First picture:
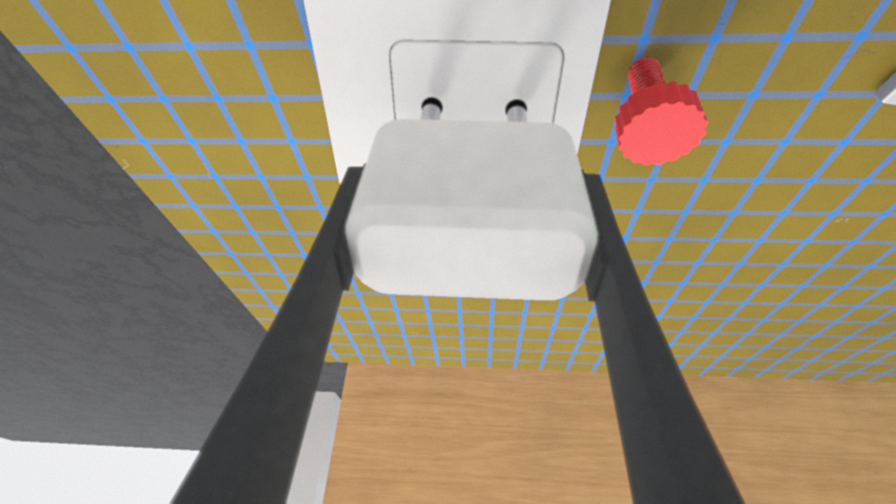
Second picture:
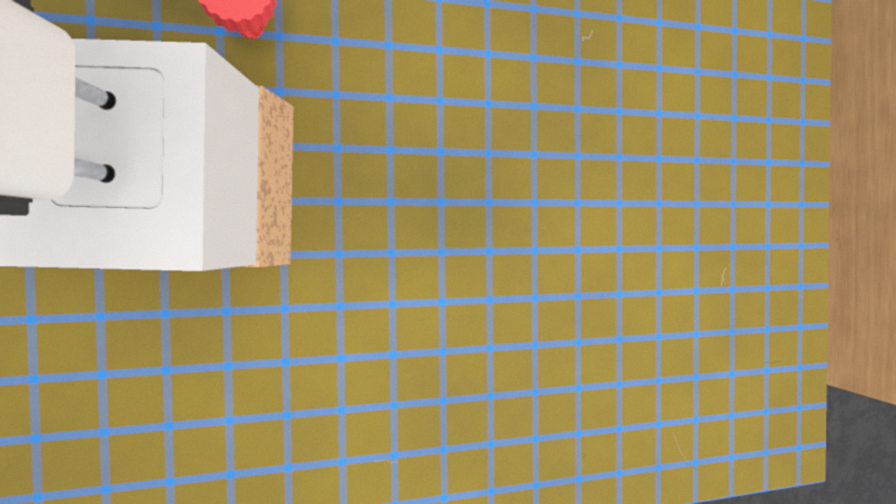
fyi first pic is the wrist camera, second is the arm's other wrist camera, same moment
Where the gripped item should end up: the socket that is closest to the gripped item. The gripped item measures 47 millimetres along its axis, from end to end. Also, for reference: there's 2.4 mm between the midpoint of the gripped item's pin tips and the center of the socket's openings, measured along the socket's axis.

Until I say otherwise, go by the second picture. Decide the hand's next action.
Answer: It's lined up and straight, so slide it straight in.

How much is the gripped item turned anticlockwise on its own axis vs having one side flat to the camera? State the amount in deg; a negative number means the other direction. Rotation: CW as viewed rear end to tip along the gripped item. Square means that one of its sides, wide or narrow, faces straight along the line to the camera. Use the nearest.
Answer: 16
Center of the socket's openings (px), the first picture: (473, 108)
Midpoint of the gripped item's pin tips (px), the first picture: (473, 113)
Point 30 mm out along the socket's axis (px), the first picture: (470, 186)
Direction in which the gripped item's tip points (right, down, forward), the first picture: [0.05, -0.69, 0.72]
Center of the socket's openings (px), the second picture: (106, 137)
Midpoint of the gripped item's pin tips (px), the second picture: (99, 134)
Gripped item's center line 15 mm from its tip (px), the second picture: (51, 119)
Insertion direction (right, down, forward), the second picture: [-0.02, -0.02, 1.00]
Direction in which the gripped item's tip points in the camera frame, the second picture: [-0.02, -0.02, 1.00]
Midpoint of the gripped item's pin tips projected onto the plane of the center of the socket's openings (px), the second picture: (106, 137)
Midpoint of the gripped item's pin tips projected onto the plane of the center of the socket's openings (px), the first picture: (474, 108)
